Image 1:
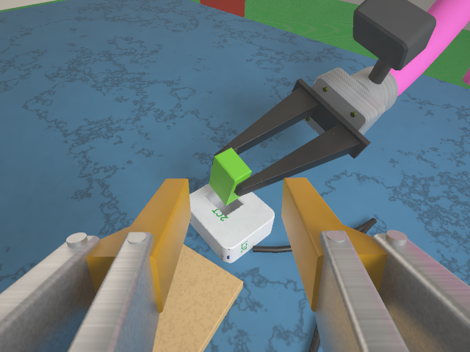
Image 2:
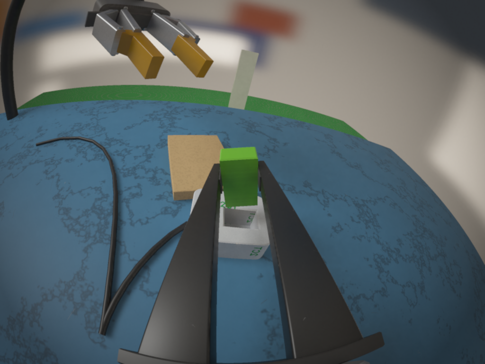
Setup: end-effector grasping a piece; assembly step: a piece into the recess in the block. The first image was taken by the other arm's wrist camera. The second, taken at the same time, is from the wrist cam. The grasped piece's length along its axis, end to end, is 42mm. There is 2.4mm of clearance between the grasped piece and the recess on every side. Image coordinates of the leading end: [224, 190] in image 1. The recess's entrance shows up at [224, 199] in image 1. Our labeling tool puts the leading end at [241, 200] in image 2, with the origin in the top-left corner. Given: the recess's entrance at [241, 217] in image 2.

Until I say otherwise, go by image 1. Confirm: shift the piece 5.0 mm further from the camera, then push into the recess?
Not yet. Tilt the piece's top 8° to the left and 13° further from the camera, pivoting on its leading end. Then make that move, and slide it straight in.
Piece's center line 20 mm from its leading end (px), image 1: [228, 178]
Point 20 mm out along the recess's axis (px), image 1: [224, 184]
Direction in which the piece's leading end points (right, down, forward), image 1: [-0.18, 0.50, 0.85]
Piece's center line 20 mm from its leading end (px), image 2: [239, 179]
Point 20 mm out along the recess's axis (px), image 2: [247, 201]
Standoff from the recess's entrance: 17.5 mm
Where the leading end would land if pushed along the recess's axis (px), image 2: [236, 214]
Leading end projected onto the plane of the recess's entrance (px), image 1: [224, 203]
